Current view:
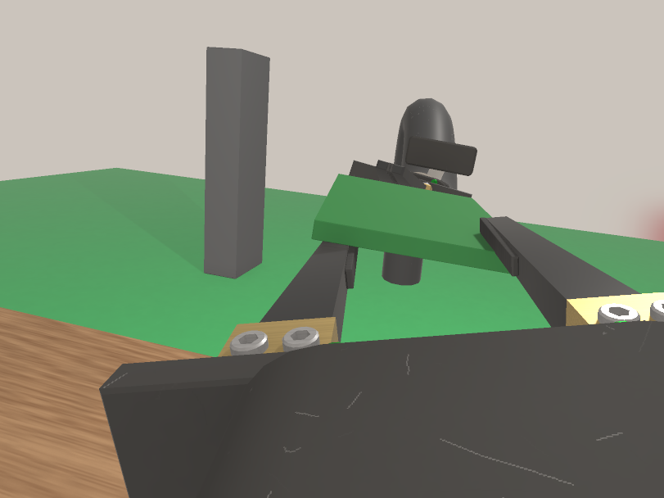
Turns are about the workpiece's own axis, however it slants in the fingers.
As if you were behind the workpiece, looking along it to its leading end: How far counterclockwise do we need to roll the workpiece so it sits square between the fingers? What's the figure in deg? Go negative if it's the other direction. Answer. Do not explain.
15
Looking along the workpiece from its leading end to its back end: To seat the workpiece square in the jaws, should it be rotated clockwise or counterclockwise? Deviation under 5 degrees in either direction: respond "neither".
clockwise
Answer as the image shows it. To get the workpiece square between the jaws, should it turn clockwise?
no
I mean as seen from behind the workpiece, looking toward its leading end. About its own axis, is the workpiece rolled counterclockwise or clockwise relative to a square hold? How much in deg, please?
15 degrees clockwise
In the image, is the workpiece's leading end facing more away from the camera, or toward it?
away
